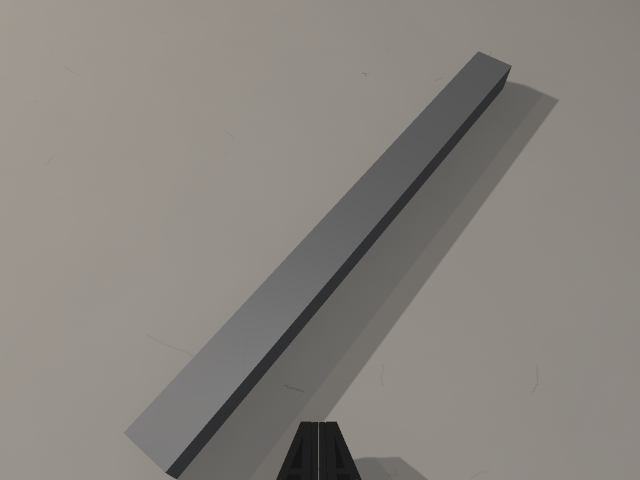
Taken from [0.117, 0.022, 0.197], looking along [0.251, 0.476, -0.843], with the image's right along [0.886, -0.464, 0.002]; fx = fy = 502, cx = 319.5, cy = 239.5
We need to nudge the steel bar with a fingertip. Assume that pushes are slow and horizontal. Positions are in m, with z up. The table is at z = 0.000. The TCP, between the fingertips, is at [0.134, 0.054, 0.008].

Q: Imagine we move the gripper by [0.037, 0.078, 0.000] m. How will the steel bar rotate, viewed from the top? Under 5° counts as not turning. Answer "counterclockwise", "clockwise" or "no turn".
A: clockwise

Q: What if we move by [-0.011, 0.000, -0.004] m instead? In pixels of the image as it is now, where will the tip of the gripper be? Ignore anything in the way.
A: [291, 457]
